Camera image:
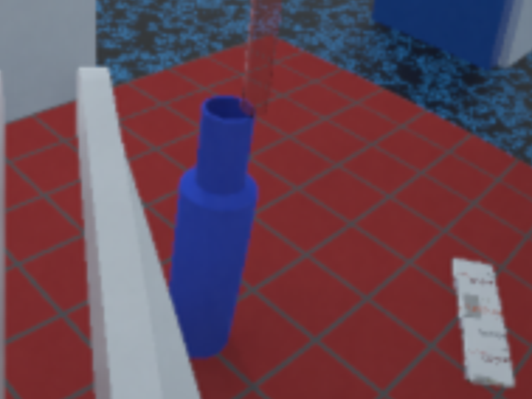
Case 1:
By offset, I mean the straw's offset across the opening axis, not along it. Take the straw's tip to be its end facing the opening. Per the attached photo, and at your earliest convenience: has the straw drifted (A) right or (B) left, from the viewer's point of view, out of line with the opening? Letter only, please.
A

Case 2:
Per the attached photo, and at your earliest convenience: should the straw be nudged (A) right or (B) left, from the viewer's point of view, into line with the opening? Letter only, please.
B
